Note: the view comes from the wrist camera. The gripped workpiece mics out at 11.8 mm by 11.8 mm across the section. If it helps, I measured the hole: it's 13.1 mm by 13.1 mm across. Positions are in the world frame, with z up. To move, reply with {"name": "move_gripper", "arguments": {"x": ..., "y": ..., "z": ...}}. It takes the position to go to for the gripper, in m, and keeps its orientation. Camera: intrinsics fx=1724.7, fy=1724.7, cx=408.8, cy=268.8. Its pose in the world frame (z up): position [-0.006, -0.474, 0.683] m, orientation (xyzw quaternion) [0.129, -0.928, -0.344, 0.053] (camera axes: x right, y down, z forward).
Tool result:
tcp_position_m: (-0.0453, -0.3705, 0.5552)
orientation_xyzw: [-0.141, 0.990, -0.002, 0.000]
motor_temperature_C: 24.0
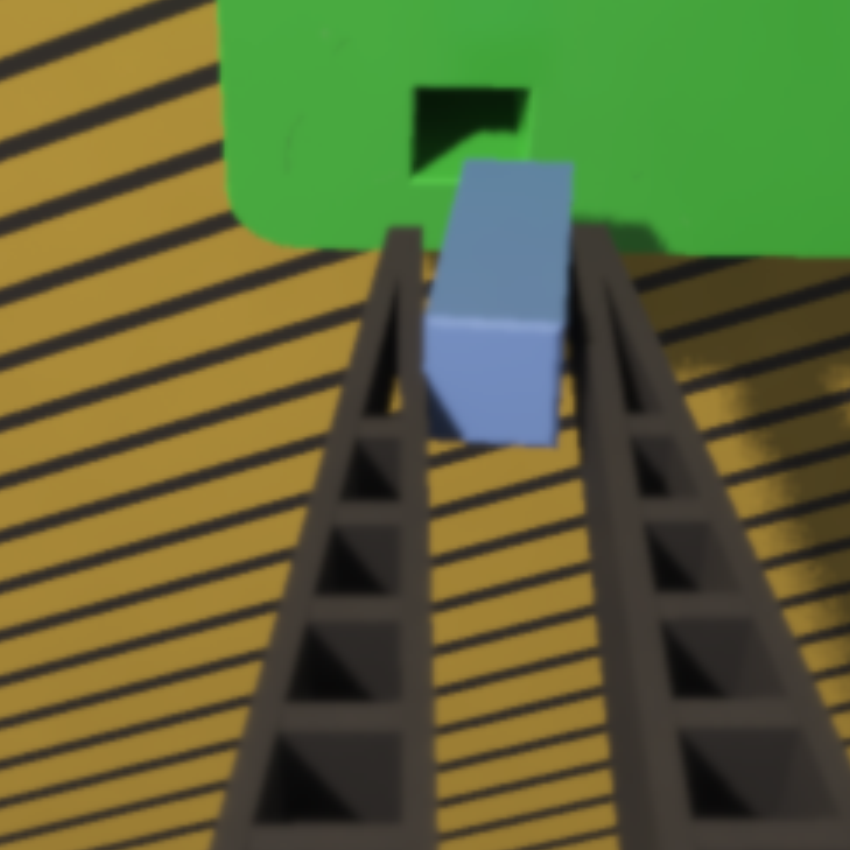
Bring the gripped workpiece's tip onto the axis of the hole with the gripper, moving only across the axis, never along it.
{"name": "move_gripper", "arguments": {"x": -0.0408, "y": -0.3693, "z": 0.5552}}
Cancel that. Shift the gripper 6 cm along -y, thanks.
{"name": "move_gripper", "arguments": {"x": -0.0453, "y": -0.4305, "z": 0.5552}}
